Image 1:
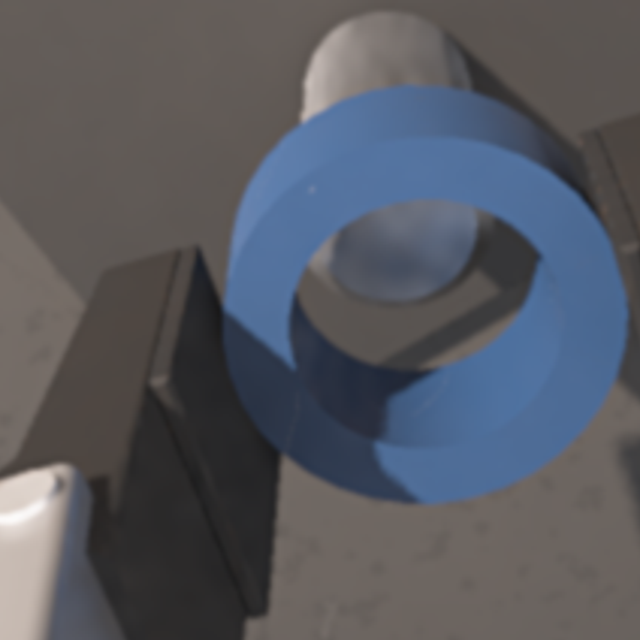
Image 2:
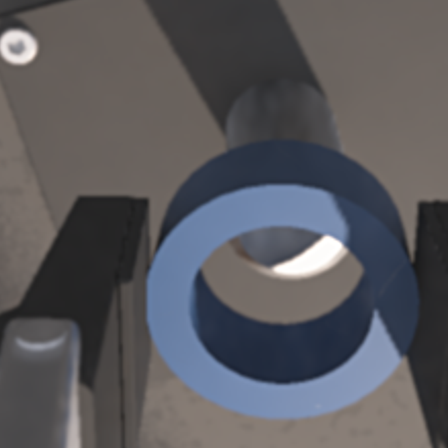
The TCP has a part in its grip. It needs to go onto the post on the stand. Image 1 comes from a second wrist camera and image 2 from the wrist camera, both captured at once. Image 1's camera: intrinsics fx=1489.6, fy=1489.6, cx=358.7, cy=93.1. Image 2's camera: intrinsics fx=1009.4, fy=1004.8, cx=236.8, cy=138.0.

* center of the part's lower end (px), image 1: [414, 258]
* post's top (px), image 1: [394, 228]
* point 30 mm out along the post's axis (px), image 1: [403, 386]
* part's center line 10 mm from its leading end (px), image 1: [422, 303]
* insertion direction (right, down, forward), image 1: [0.00, -0.35, 0.94]
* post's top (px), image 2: [292, 223]
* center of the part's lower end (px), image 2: [281, 252]
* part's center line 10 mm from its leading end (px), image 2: [281, 289]
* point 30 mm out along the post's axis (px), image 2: [304, 329]
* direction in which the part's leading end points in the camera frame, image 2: [0.05, -0.38, 0.92]
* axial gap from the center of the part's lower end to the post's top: 0.86 cm
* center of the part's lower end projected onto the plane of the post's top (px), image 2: [279, 226]
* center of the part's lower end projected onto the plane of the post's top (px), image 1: [411, 219]

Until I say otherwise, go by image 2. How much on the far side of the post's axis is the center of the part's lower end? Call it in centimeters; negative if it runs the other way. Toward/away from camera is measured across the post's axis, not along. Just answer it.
0.01

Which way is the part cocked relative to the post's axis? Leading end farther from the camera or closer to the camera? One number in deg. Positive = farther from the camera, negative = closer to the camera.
-2

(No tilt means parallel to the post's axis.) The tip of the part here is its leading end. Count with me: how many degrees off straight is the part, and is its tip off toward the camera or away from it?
2 degrees, toward the camera.

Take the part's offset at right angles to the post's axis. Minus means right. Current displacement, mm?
1.9 mm

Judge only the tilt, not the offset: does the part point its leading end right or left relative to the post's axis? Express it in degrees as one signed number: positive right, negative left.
3

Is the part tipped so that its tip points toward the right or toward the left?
Its tip points toward the right.

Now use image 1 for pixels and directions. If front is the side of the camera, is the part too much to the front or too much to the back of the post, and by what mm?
Too much to the front, 0.8 mm.
